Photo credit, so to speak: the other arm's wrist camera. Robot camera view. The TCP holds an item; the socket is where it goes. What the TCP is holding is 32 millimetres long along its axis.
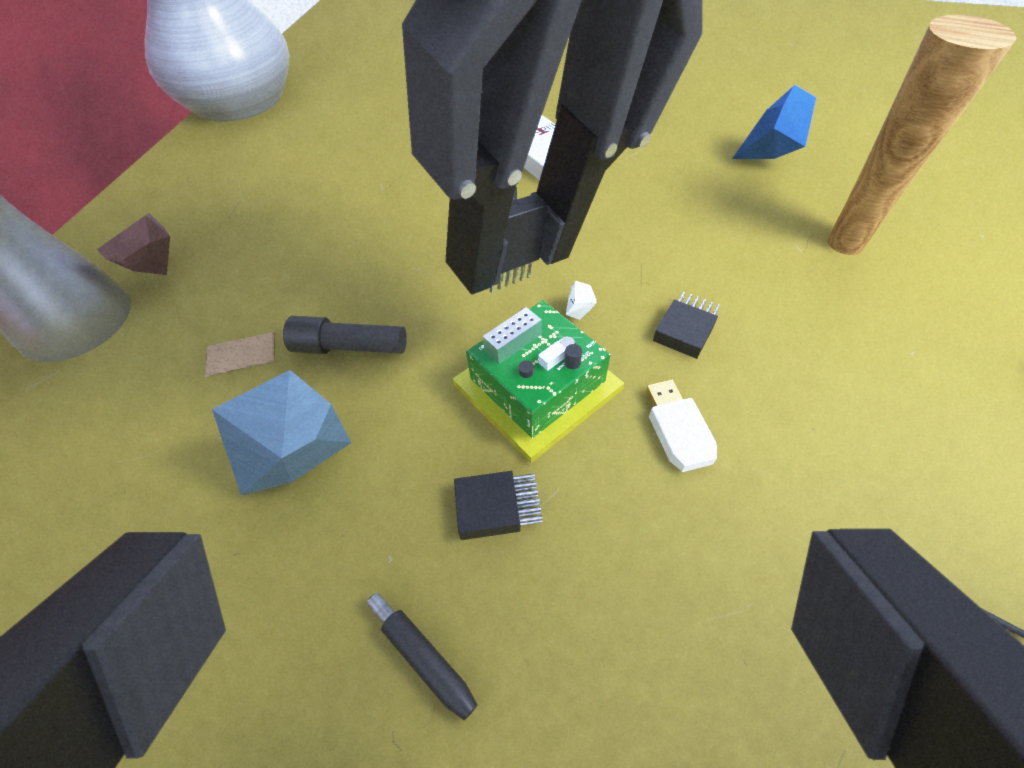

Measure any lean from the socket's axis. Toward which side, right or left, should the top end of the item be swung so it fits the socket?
left
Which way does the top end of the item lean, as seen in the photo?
Right
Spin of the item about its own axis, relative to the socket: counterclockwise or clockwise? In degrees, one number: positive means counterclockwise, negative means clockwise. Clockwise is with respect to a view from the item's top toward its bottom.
-4
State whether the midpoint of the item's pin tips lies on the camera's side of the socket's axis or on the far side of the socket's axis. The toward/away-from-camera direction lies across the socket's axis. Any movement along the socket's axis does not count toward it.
Far side
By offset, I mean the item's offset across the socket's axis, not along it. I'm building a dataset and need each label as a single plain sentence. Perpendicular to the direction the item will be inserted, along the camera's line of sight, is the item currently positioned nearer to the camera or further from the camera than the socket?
It is positioned further from the camera.
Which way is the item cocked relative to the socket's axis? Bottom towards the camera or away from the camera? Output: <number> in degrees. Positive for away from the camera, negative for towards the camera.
-6
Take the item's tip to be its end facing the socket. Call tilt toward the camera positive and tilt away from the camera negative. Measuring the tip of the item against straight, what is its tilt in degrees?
+6°
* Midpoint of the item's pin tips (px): [507, 281]
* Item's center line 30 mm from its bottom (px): [515, 211]
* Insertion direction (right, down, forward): [0.03, 0.57, 0.82]
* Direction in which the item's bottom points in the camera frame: [-0.10, 0.65, 0.75]
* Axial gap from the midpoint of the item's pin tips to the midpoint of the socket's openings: 19.3 mm
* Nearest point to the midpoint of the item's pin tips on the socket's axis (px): [510, 293]
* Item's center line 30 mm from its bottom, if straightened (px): [503, 216]
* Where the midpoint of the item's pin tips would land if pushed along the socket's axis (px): [509, 315]
